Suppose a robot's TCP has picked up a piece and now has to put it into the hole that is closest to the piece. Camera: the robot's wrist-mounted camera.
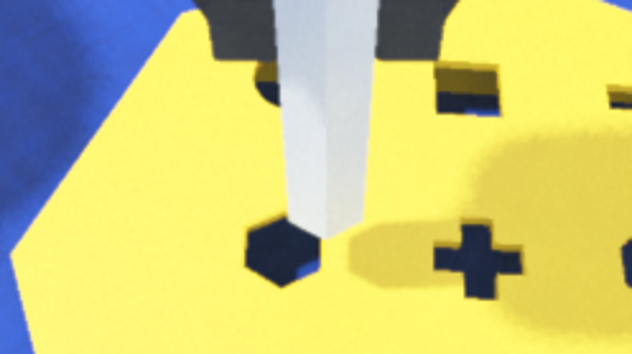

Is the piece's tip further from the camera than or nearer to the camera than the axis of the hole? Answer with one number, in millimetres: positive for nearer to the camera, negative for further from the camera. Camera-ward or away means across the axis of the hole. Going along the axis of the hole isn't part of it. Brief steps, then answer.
Bottom at [326, 202], hole at [283, 247]
Gap along the axis ≈ 23.8 mm
Pushed straight in, it lands at [318, 261]
Its miss has a component of 10.8 px nearer to the camera
Scale that way ≈ 4.34 px/mm
Offset = 10.8 / 4.34 = 2.5 mm
Answer: 2.5
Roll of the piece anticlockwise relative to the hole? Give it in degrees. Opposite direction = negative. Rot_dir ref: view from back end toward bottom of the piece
2
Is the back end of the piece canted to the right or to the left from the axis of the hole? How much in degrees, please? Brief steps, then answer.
Bottom at [326, 202]
50 mm back along its center line: [326, 34]
If it were straight, that would be at [348, 23]
The difference has a component of 21.2 px to the left
At about 7.05 px/mm, that's 21.2 / 7.05 = 3.0 mm
Its back end leans asin(3.0 / 50) = 3° that way, so its bottom points to the right
Answer: 3° left
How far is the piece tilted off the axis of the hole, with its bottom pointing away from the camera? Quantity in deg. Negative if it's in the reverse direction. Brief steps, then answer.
If it were straight, the piece would be seen about 31° from end-on
It's seen about 28° from end-on
Its back end leans 31 - 28 = 3° nearer to the camera, so its bottom points further from the camera
Answer: 3
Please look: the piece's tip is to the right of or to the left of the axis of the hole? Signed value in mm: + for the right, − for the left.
7.4
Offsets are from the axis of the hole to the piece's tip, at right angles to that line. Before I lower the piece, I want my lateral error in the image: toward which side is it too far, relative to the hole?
The right.
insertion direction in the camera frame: [-0.06, 0.54, 0.84]
